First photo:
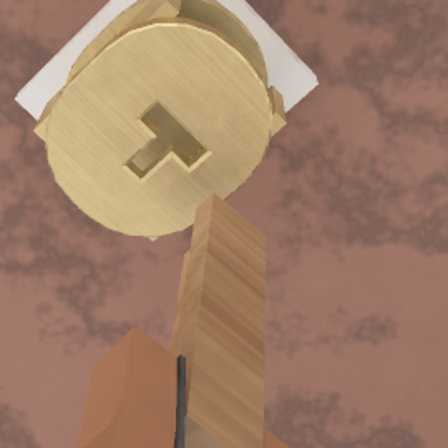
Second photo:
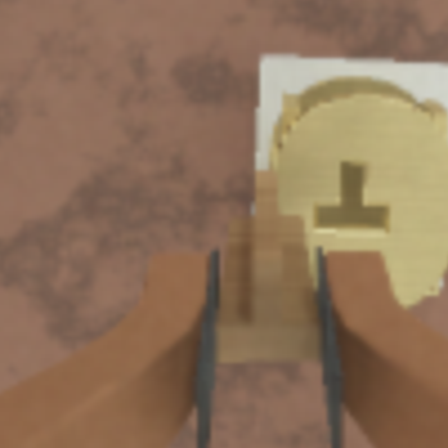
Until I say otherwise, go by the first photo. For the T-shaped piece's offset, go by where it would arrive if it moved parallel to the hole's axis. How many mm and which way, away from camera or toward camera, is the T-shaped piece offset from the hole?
10.9 mm away from the camera.
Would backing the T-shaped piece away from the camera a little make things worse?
Yes
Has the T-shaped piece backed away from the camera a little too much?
Yes
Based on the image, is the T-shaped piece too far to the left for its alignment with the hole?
No
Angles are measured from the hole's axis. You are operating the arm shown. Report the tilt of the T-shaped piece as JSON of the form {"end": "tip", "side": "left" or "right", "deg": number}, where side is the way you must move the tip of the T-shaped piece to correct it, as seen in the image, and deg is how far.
{"end": "tip", "side": "left", "deg": 1.9}
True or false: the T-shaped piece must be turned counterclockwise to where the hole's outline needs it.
False
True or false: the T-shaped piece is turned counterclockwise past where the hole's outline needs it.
True
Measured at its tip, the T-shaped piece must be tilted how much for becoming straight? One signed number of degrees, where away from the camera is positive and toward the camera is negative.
+2.5°
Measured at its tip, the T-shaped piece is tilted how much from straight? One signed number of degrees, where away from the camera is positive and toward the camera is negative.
-2.5°
